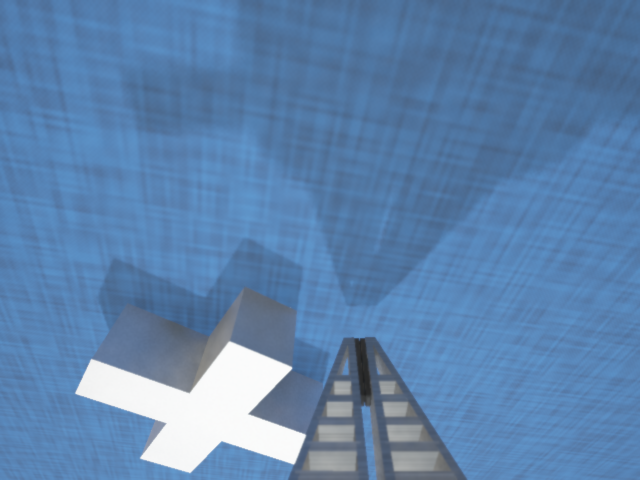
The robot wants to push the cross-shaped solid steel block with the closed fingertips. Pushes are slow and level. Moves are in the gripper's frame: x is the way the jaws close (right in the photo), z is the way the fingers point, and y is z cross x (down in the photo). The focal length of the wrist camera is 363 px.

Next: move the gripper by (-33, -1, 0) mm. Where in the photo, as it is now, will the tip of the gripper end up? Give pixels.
(256, 340)

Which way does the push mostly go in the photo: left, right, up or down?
left

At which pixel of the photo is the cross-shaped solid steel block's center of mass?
(215, 387)

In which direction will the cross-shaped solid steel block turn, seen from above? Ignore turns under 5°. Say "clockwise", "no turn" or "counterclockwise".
counterclockwise
